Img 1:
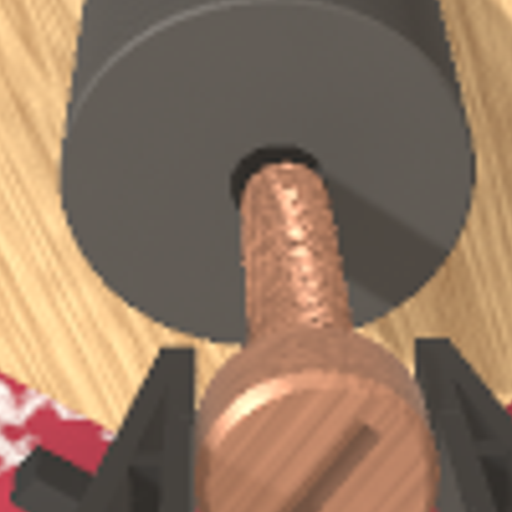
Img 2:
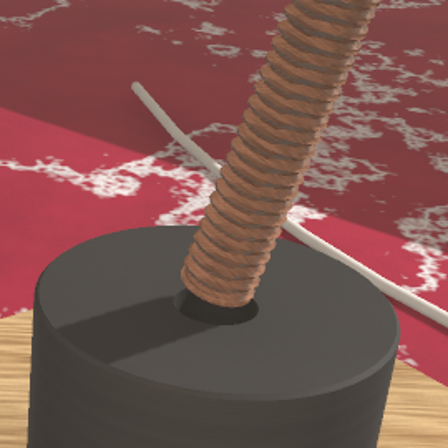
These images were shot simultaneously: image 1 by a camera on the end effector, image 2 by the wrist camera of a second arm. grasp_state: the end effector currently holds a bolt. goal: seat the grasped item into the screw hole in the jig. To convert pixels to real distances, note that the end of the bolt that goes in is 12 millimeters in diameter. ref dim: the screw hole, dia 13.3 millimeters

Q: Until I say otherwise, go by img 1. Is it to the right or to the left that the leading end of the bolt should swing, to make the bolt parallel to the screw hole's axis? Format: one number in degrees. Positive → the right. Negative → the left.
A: 1

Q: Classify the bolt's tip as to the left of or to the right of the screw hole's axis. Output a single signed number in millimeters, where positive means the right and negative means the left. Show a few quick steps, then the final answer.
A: Leading end at (285, 202), screw hole at (278, 186)
Gap along the axis ≈ 3.4 mm
Pushed straight in, it lands at (284, 188)
Its miss has a component of 5.5 px to the right
Scale that way ≈ 7.36 px/mm
Offset = 5.5 / 7.36 = 0.7 mm
Answer: 0.7

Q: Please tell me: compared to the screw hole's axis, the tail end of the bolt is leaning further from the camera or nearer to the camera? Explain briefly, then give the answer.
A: Leading end at (285, 202)
50 mm back along its center line: (303, 358)
If it were straight, that would be at (299, 450)
The difference has a component of 83.0 px nearer to the camera
At about 7.0 px/mm, that's 83.0 / 7.0 = 11.9 mm
Its tail end leans asin(11.9 / 50) = 14° that way, so its leading end points further from the camera
Answer: Nearer

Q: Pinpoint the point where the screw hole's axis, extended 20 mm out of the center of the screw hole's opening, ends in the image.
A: (283, 271)

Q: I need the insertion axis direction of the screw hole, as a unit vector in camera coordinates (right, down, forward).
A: [-0.02, -0.62, 0.78]

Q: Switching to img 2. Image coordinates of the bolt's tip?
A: (215, 286)

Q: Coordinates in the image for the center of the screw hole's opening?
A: (216, 304)

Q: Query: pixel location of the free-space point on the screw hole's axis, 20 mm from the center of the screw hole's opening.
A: (231, 183)

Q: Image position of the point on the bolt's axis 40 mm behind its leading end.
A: (316, 43)

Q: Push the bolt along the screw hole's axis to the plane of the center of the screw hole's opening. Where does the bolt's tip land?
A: (212, 306)

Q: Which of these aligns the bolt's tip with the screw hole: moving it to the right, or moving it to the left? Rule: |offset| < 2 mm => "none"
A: none
